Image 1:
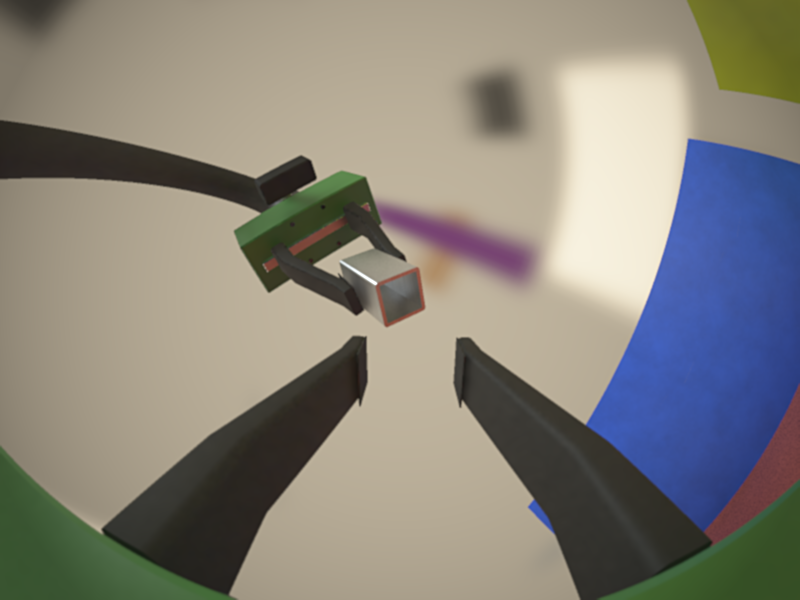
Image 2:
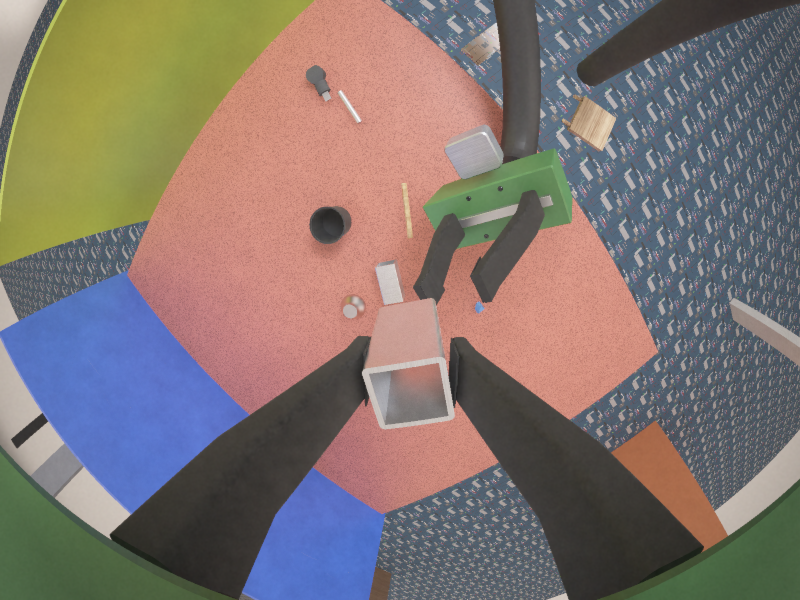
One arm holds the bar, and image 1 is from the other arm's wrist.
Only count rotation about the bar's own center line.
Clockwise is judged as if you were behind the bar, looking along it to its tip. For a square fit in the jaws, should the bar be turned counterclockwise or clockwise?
clockwise
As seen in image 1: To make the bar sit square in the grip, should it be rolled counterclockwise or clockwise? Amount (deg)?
12 degrees counterclockwise
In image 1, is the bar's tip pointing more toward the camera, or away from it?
toward
